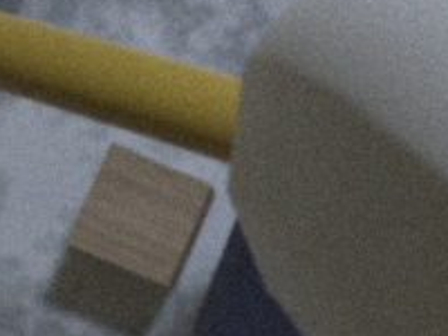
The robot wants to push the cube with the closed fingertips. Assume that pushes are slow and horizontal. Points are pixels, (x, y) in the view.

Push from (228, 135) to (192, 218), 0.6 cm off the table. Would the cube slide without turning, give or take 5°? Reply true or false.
false
